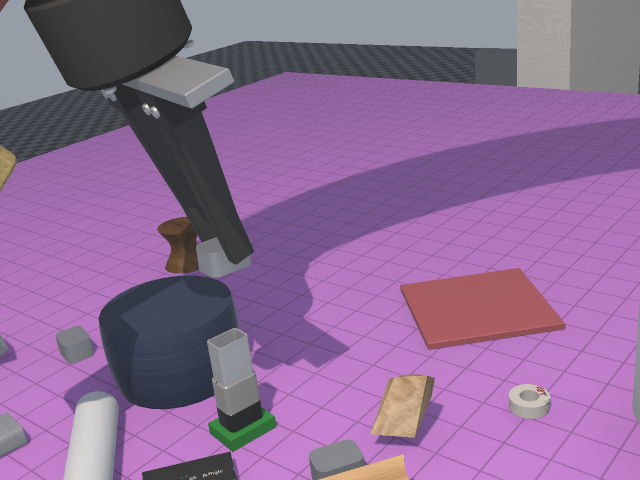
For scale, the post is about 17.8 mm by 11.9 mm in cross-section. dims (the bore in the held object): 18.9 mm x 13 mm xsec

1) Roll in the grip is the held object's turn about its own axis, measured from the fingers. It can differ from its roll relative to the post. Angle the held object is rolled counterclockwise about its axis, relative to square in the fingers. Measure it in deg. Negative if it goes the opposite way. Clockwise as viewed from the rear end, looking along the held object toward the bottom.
+6
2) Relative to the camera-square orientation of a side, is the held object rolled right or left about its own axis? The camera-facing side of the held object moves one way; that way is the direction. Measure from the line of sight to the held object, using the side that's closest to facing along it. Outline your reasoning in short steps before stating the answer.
Across its bottom, its midline runs from (205, 274) to (244, 259)
Square to the camera, that would run from (201, 270) to (248, 263)
So it's rolled about 32° right
Final answer: right
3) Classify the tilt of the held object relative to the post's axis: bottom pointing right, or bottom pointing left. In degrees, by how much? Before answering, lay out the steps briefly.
Bottom at (225, 266)
10 mm back along its center line: (222, 248)
If it were straight, that would be at (222, 248)
The difference has a component of 0.7 px right
At about 2.07 px/mm, that's 0.7 / 2.07 = 0.3 mm
Its rear end leans asin(0.3 / 10) = 2° that way, so its bottom points left
Final answer: 2 degrees left
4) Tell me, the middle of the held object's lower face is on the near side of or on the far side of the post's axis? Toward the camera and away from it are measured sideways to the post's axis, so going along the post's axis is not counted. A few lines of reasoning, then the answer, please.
Bottom at (225, 266), post at (227, 338)
Gap along the axis ≈ 32.7 mm
Pushed straight on, it lands at (235, 324)
Its miss has a component of 11.8 px to the far side
Scale that way ≈ 0.97 px/mm
Offset = 11.8 / 0.97 = 12.2 mm
Final answer: far side
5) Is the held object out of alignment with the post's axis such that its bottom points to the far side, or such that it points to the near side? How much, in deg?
1 degree to the near side
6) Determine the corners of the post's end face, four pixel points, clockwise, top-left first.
(205, 341), (235, 327), (248, 335), (218, 349)
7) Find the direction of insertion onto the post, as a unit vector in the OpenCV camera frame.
[0.10, 0.91, 0.40]
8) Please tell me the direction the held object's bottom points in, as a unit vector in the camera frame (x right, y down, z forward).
[0.08, 0.93, 0.37]
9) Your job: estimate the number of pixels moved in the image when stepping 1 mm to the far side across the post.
1.0
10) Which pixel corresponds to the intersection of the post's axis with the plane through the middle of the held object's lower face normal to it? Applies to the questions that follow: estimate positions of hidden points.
(216, 279)
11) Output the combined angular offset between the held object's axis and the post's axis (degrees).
2
